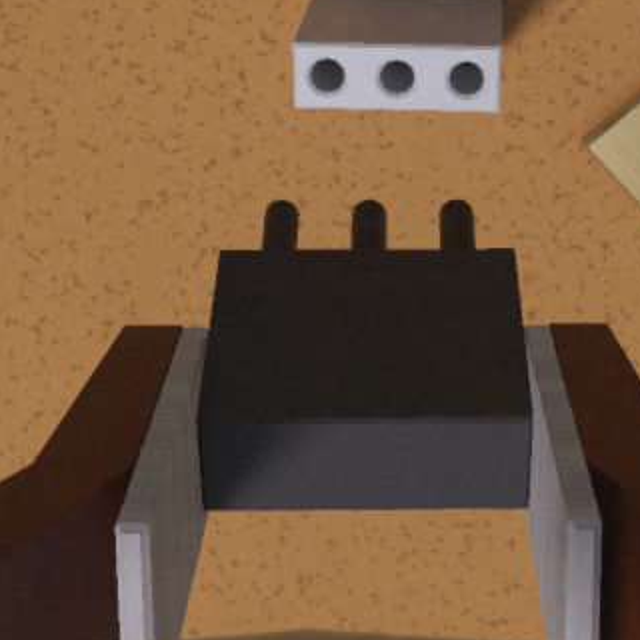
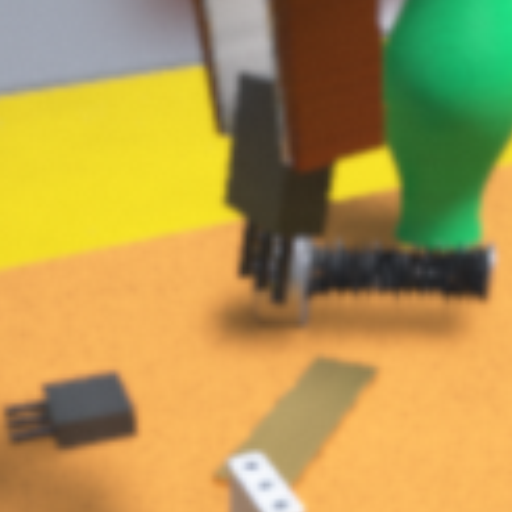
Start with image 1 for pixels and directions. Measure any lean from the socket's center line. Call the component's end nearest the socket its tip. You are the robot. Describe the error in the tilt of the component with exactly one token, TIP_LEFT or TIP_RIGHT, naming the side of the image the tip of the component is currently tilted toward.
TIP_LEFT
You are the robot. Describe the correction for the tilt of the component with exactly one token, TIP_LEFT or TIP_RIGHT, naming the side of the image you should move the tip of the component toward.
TIP_RIGHT
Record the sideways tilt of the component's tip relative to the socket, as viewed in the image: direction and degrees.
Left, 5.5°
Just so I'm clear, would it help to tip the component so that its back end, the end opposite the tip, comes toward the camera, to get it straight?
Yes
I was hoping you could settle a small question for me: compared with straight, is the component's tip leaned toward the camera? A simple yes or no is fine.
Yes
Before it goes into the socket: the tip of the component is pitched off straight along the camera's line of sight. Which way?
Toward the lens
